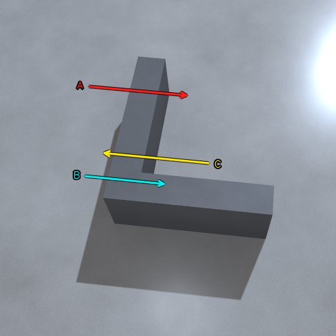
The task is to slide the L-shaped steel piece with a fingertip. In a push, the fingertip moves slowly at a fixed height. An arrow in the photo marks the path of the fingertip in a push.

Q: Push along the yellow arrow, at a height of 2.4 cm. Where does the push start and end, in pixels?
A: From [208, 163] to [104, 153]

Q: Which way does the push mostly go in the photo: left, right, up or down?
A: left

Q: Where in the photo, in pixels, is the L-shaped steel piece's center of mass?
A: [166, 166]

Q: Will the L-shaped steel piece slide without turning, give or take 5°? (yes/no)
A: yes
